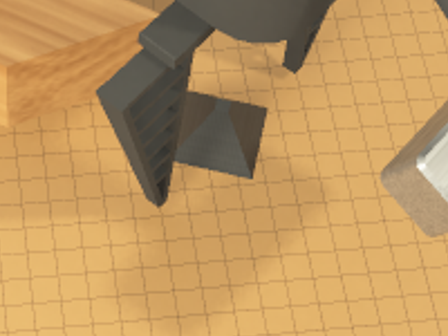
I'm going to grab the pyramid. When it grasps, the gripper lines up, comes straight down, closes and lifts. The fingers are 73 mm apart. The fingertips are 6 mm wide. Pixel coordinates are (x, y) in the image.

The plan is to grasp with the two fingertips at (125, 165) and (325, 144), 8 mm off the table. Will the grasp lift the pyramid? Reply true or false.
false
